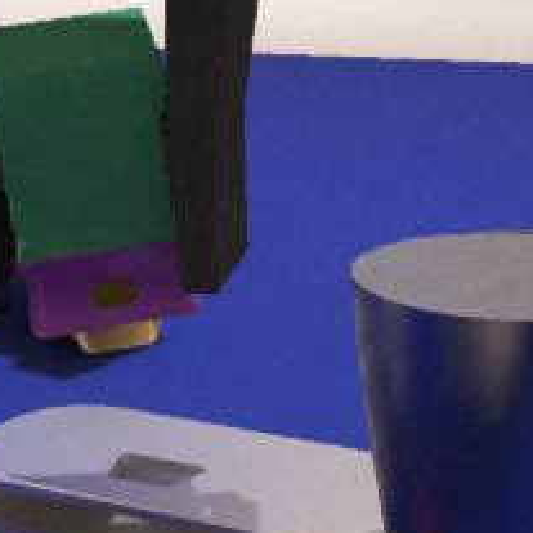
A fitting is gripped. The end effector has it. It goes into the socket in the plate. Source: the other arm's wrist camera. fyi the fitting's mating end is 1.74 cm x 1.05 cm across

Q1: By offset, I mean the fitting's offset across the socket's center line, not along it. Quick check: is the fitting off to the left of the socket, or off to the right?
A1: It's off to the left.
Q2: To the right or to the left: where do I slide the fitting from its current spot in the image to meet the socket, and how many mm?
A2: To the right, 4.7 mm
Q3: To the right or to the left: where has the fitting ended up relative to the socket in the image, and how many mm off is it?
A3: To the left, 4.7 mm
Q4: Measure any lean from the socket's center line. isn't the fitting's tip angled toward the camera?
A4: no
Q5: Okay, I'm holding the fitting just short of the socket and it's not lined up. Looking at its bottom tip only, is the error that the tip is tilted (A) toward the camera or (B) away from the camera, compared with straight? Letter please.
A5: B
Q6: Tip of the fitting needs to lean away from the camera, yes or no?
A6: No
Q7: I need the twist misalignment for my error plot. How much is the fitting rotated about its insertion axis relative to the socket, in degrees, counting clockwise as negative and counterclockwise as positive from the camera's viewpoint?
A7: 37°
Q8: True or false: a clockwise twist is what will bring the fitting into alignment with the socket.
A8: True
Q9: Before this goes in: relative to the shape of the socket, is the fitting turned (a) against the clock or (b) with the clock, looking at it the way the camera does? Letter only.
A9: a
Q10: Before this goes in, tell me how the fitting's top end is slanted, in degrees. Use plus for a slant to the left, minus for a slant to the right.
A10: +6°
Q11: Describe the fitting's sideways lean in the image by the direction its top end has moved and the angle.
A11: Left, 6°
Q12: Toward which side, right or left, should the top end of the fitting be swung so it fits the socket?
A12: right
